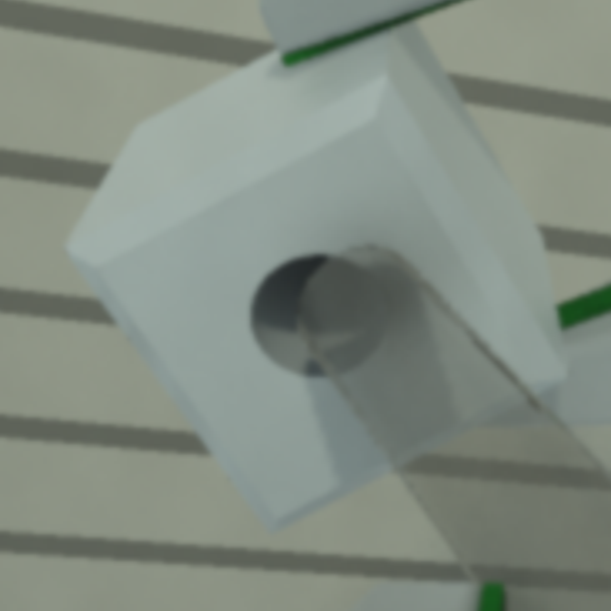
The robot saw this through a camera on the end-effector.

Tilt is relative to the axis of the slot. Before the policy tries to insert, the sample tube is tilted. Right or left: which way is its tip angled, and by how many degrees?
Left, 21 degrees
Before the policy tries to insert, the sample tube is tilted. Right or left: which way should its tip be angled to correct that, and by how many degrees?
Right, 21 degrees
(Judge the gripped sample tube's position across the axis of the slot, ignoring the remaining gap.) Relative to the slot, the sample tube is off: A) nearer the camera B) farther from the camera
A
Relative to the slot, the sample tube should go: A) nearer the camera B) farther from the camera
B
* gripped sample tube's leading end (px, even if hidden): [357, 302]
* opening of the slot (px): [319, 316]
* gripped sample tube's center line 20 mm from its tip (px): [437, 399]
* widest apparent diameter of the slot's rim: 138 px
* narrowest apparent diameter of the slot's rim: 123 px
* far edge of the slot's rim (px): [311, 377]
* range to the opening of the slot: 14.2 cm
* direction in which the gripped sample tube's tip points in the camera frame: [-0.48, -0.29, 0.83]
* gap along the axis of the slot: 2.1 mm
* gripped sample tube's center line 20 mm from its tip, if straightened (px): [345, 409]
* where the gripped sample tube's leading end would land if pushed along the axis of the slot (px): [358, 292]
